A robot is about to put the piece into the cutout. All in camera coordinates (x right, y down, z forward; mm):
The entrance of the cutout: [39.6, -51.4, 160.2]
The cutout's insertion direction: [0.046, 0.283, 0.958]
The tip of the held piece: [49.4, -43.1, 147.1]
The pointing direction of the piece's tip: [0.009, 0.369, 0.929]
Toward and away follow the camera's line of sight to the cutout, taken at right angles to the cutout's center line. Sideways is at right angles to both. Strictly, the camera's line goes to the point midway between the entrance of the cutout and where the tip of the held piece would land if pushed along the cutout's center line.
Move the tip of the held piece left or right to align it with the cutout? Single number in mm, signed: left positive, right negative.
+14
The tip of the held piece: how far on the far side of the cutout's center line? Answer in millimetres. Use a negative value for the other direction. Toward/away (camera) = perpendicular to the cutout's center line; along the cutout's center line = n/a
-7
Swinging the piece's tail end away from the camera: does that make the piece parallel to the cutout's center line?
No
